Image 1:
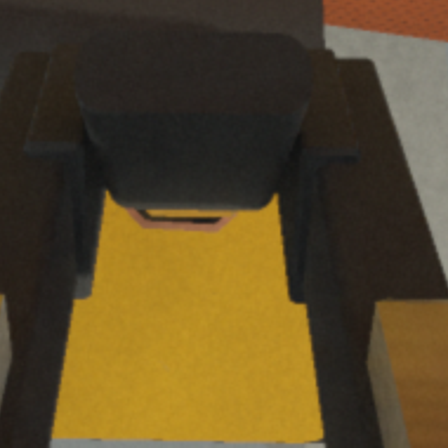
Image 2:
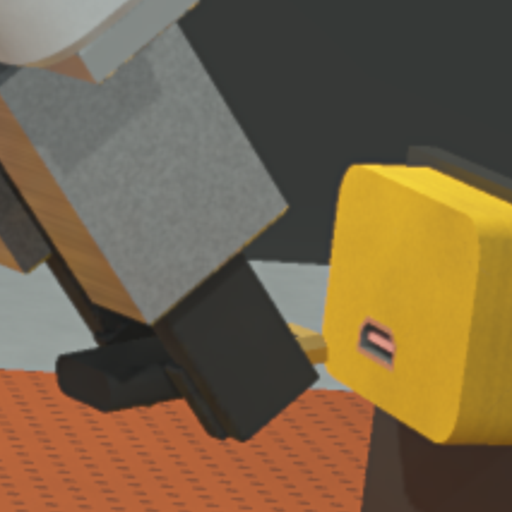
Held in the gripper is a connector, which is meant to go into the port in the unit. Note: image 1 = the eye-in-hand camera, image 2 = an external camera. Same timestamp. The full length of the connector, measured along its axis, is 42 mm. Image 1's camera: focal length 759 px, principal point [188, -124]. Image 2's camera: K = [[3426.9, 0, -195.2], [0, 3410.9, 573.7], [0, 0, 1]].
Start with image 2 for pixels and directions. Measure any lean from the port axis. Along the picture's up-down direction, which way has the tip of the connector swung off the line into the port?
Upward
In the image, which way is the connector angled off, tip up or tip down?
Tip up
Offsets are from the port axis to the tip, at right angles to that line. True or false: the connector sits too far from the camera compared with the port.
False
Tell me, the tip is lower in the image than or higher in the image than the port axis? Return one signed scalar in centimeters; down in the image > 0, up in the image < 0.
0.02
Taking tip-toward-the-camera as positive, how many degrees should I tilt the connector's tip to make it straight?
8 degrees
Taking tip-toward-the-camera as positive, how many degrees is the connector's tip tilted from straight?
-8 degrees
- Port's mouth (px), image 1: [181, 204]
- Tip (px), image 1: [191, 198]
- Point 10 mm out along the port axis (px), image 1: [193, 199]
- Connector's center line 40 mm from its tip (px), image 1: [193, 81]
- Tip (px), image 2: [307, 340]
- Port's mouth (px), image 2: [377, 342]
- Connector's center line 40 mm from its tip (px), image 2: [95, 381]
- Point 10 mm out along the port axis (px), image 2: [321, 340]
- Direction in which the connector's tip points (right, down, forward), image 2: [0.92, -0.19, 0.35]
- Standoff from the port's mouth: 1.30 cm
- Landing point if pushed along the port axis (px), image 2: [378, 343]
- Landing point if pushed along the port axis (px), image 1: [175, 203]
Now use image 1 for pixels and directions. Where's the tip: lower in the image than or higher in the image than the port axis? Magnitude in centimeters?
0.00 cm
